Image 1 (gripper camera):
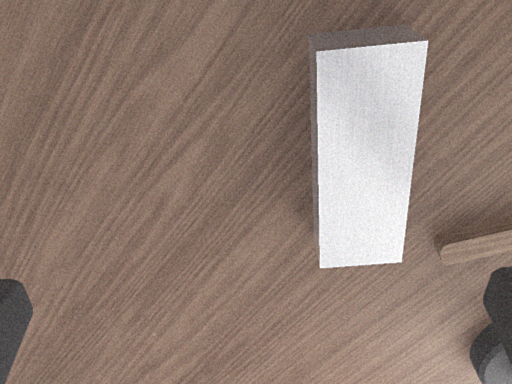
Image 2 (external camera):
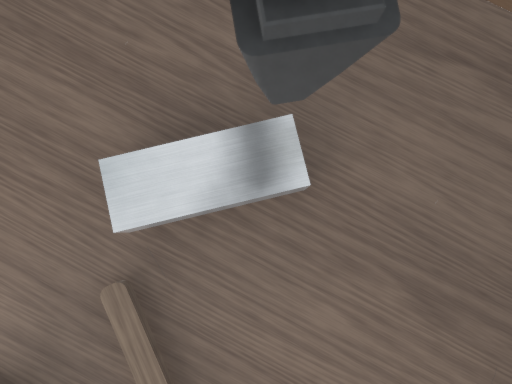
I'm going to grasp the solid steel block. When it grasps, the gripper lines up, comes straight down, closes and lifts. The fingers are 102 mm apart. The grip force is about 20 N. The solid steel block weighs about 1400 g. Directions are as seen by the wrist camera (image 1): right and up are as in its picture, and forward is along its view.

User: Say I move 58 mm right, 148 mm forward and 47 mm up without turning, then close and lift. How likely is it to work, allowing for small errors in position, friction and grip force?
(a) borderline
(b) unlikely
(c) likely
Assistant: c
